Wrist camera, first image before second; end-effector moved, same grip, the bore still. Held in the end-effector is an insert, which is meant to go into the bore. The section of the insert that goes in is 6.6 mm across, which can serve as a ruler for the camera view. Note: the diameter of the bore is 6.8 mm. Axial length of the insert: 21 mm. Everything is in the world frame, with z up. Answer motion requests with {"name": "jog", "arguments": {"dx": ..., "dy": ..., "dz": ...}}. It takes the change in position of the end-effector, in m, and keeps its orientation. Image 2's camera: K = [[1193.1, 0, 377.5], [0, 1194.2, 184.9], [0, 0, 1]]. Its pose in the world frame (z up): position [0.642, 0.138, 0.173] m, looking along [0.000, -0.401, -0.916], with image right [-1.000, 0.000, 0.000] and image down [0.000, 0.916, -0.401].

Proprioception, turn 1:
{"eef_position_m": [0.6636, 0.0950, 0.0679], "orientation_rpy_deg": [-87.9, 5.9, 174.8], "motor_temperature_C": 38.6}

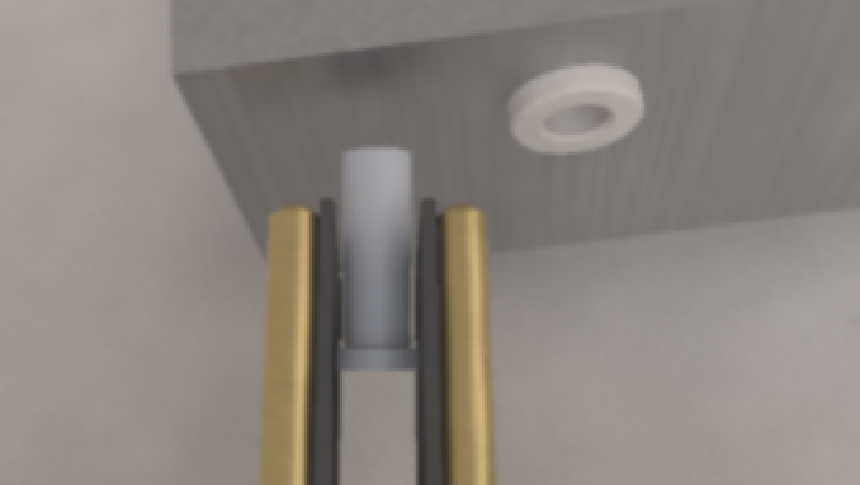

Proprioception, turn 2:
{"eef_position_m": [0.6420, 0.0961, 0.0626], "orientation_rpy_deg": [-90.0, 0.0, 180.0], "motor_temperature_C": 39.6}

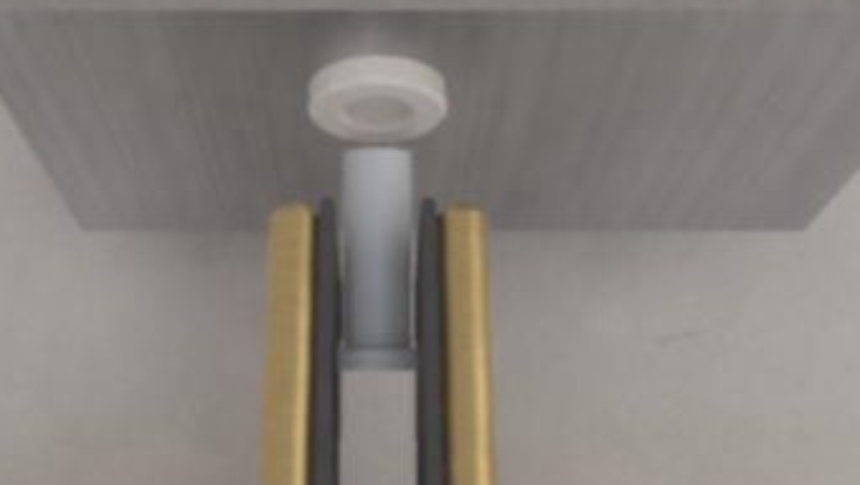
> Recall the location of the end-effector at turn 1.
[0.6636, 0.0950, 0.0679]

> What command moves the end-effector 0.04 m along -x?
{"name": "jog", "arguments": {"dx": -0.0400, "dy": 0.0000, "dz": 0.0000}}
